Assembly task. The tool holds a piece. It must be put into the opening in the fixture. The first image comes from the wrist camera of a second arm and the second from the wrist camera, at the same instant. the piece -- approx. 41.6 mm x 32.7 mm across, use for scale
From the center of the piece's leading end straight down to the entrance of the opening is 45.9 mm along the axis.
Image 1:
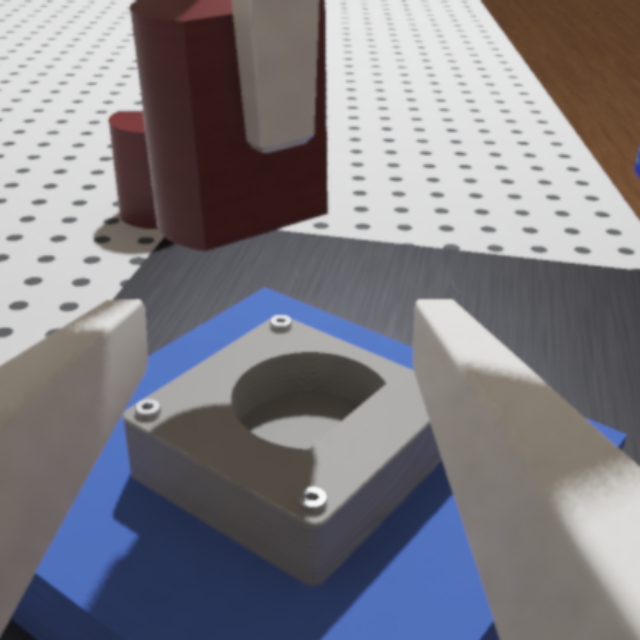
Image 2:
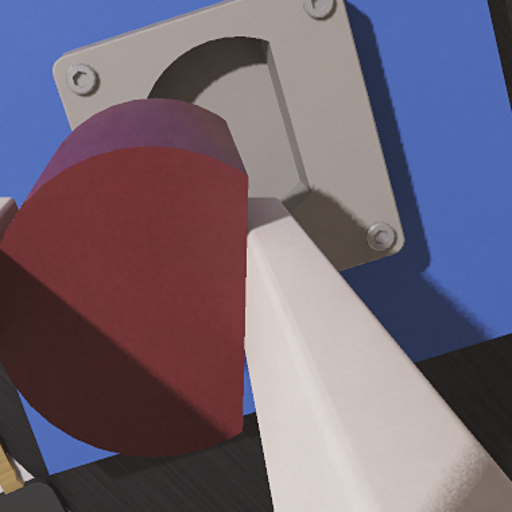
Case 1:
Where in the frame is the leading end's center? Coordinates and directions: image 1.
[243, 216]

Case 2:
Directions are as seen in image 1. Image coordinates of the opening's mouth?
[311, 396]

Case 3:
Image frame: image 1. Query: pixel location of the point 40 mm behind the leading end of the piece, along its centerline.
[231, 45]

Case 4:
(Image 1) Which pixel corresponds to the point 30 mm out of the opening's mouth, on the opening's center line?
[313, 297]

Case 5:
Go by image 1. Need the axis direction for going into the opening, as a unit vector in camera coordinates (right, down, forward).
[-0.02, 0.83, 0.55]

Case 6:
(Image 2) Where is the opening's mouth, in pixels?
[236, 135]

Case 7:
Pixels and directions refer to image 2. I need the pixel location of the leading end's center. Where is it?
[156, 217]

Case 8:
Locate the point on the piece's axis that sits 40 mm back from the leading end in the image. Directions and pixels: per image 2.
[152, 287]

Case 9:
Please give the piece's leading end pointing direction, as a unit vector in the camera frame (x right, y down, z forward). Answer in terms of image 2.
[0.00, -0.27, 0.96]

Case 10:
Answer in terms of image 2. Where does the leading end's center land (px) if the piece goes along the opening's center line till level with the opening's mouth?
[149, 172]

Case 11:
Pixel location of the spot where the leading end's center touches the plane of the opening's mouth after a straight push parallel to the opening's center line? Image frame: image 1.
[247, 371]

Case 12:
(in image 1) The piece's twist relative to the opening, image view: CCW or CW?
CW

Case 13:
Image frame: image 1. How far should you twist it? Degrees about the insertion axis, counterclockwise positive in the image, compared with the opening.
+17

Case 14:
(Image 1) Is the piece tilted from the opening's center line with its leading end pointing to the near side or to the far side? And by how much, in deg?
near side, 2°

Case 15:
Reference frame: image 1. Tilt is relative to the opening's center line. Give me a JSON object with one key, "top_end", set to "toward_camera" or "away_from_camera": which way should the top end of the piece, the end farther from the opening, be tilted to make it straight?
{"top_end": "toward_camera"}

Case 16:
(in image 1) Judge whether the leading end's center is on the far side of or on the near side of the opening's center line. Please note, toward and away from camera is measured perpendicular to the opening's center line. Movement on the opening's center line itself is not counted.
far side

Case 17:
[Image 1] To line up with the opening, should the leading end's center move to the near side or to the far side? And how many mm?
near side, 11.7 mm

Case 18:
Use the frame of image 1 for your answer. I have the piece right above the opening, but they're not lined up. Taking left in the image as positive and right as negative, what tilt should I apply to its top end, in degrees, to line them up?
-2°

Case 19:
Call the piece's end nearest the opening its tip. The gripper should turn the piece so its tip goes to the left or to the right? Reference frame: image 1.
So the tip goes to the left.

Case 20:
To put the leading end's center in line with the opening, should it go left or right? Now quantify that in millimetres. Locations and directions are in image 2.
right, 19.1 mm

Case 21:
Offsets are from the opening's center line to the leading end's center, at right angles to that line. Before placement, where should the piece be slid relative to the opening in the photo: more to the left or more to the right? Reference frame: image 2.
It should be slid more to the right.

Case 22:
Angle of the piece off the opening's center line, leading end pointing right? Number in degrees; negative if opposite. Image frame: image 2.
+2

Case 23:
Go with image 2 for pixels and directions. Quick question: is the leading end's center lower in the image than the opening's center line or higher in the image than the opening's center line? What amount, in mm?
lower, 7.9 mm
